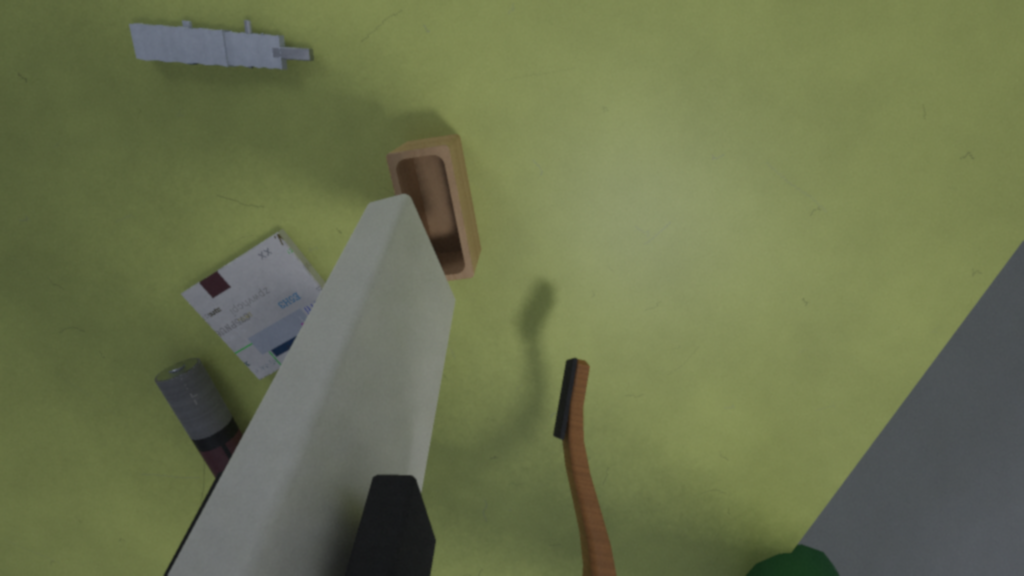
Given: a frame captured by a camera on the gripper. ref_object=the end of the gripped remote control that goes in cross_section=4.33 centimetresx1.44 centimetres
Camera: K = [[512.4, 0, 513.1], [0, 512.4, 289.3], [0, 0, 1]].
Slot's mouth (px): (431, 219)
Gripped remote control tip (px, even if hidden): (414, 255)
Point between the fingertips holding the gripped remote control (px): (334, 507)
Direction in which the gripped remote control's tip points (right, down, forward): [0.02, -0.59, 0.81]
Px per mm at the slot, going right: 2.6
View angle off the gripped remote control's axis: 34°
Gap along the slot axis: 34 mm
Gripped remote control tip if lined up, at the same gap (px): (412, 248)
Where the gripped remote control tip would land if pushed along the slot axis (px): (433, 225)
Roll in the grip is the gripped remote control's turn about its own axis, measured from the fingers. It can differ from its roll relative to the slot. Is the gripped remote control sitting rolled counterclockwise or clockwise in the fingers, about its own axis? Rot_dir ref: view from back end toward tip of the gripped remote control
Counterclockwise
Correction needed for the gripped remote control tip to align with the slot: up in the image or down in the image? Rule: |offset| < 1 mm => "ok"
Up
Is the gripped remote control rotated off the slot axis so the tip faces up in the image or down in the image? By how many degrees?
12° up
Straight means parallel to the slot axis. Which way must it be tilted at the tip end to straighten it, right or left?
right
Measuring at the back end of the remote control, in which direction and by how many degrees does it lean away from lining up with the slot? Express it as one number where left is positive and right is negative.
-2°
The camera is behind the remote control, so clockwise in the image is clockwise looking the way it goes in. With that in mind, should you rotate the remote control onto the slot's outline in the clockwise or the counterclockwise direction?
Rotate it in the clockwise direction.
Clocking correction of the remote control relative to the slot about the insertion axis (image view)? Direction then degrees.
CW 7 deg
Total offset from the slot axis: 2 mm
